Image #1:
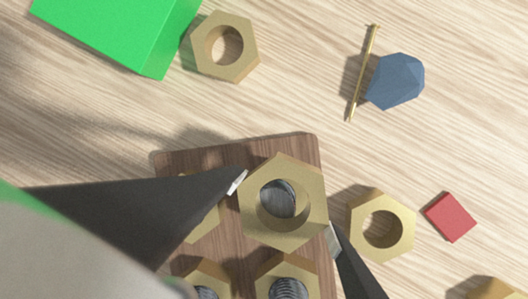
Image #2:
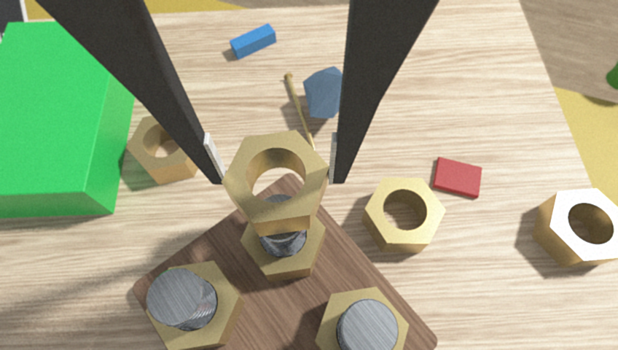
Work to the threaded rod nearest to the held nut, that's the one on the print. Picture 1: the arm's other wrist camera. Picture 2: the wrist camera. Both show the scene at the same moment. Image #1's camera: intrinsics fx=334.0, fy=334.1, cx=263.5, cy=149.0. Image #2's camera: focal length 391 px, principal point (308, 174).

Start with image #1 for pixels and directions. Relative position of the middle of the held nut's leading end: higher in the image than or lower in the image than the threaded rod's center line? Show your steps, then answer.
Leading end at (283, 194), threaded rod at (273, 210)
Gap along the axis ≈ 3.4 mm
Pushed straight on, it lands at (284, 193)
Its miss has a component of 17.0 px up in the image
Scale that way ≈ 1.92 px/mm
Offset = 17.0 / 1.92 = 8.9 mm
=> higher

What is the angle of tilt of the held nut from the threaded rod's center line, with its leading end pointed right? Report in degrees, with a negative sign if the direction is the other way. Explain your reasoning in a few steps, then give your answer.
Leading end at (283, 194)
20 mm back along its center line: (282, 205)
If it were straight, that would be at (283, 204)
The difference has a component of 0.5 px left
At about 2.27 px/mm, that's 0.5 / 2.27 = 0.2 mm
Its back end leans asin(0.2 / 20) = 1° that way, so its leading end points right
=> 1
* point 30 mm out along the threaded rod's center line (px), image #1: (269, 228)
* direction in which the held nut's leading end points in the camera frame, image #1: [0.09, -0.10, 0.99]
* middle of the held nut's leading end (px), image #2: (279, 192)
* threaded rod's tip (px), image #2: (278, 216)
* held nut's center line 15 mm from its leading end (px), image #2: (276, 179)
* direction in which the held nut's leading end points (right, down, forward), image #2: [0.01, 0.40, 0.92]
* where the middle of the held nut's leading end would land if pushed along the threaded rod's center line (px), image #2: (280, 195)
